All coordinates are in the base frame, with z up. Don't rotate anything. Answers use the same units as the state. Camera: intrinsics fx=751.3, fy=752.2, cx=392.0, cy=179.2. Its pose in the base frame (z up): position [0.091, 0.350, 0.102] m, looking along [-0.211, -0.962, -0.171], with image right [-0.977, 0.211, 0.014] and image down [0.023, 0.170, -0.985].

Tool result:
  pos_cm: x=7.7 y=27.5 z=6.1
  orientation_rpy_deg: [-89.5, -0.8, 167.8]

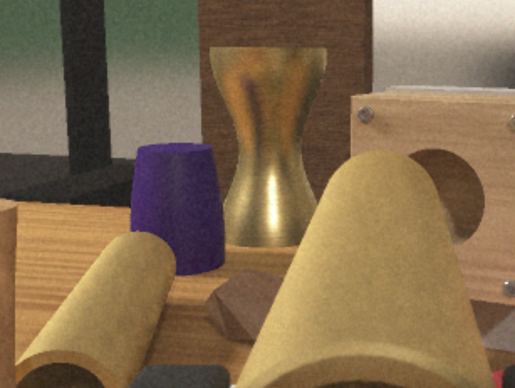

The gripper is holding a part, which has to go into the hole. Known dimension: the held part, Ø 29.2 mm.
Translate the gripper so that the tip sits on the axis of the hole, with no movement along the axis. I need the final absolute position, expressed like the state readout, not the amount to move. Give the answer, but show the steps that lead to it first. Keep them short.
Now at x=7.7 y=27.5 z=6.1
Move by x=0.0 y=0.0 z=-0.5
x: 7.7 + 0.0 = 7.7
y: 27.5 + 0.0 = 27.5
z: 6.1 - 0.5 = 5.6
Final answer: x=7.7 y=27.5 z=5.6

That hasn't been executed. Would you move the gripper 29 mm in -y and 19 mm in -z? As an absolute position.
x=7.7 y=24.6 z=4.2
